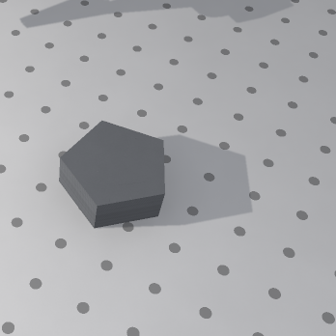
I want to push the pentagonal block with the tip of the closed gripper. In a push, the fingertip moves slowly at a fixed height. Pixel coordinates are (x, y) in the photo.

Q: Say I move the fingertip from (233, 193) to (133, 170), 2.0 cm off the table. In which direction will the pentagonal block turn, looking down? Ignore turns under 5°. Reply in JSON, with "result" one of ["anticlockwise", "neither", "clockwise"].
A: {"result": "neither"}
